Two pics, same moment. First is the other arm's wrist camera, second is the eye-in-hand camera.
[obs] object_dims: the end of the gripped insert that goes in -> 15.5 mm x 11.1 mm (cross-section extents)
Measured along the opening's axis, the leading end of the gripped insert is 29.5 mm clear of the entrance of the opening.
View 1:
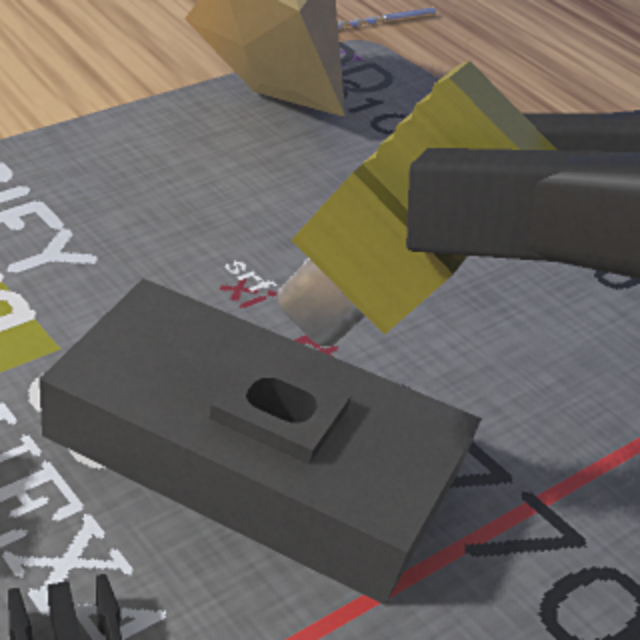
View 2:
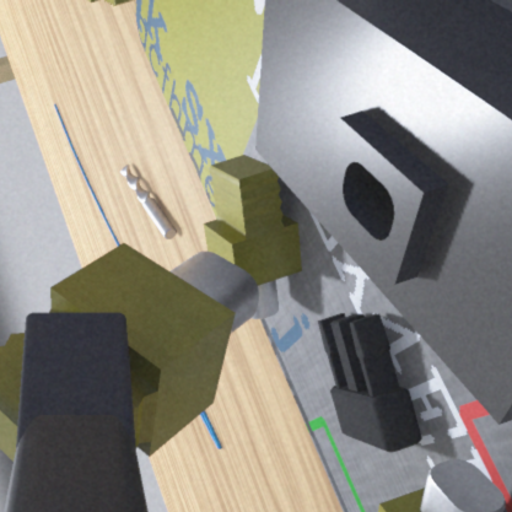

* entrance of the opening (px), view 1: (281, 399)
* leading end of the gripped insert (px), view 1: (308, 315)
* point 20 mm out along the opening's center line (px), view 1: (296, 330)
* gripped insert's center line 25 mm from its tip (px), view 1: (395, 230)
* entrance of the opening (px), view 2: (367, 201)
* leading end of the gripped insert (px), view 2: (225, 284)
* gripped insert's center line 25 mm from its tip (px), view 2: (131, 352)
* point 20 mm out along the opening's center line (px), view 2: (266, 233)
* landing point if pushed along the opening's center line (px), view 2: (372, 235)
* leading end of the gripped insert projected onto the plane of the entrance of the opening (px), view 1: (285, 420)
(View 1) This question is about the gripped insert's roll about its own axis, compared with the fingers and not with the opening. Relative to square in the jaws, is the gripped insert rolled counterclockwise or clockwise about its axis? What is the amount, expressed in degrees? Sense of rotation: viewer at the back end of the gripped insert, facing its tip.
0.1° counterclockwise
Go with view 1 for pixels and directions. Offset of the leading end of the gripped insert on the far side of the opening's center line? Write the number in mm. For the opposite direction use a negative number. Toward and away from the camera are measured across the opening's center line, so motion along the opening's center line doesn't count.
-6.4
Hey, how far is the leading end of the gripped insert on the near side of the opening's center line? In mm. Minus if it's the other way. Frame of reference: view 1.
6.4
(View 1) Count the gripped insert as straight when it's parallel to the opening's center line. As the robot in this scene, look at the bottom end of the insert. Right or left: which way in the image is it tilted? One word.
left
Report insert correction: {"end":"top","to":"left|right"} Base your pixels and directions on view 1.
{"end":"top","to":"left"}
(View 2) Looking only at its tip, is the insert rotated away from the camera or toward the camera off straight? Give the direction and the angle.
Away from the camera, 25.2°
